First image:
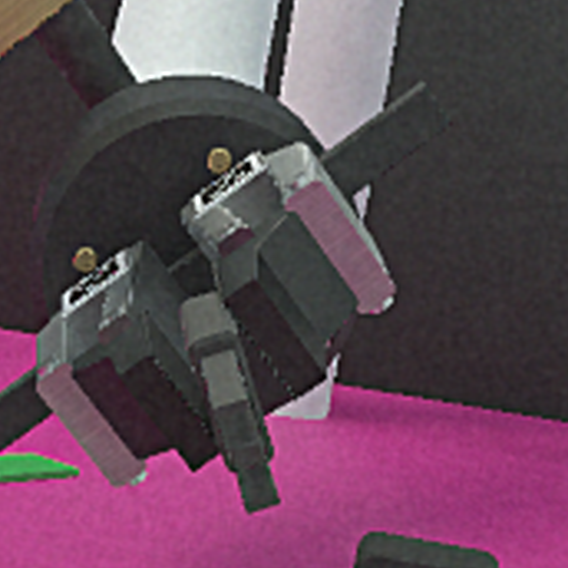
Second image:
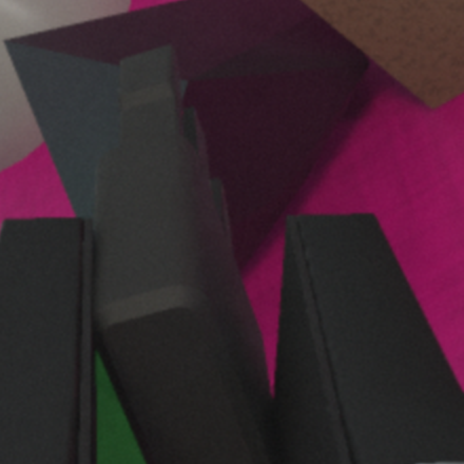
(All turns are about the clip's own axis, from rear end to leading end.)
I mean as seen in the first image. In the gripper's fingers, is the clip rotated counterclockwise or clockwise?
clockwise
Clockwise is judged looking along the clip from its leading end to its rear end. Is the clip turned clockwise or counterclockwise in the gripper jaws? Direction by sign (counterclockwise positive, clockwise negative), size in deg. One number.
-18
